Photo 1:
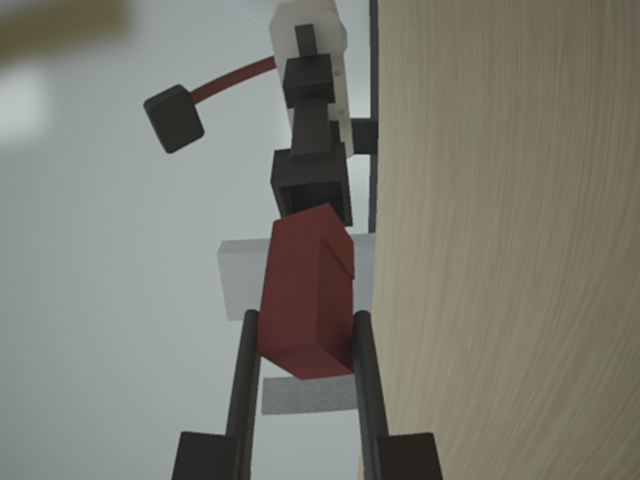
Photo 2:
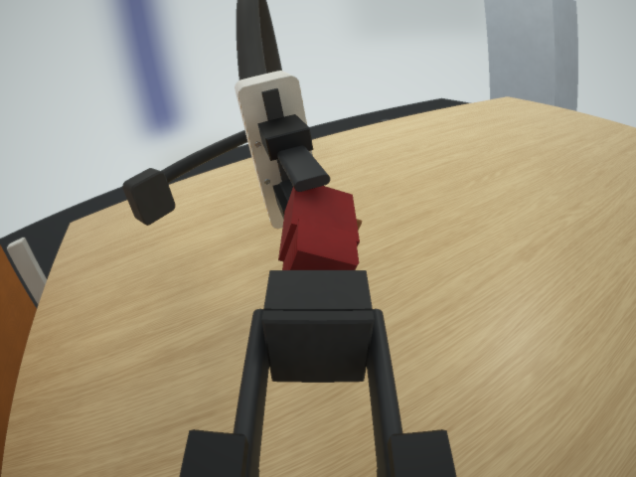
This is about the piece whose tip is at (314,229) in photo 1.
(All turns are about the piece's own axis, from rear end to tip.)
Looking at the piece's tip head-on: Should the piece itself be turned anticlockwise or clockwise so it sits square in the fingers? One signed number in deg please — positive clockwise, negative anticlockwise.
-28

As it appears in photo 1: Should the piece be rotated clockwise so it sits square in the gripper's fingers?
yes

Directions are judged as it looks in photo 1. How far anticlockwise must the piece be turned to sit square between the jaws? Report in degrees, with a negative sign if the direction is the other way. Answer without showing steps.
-28
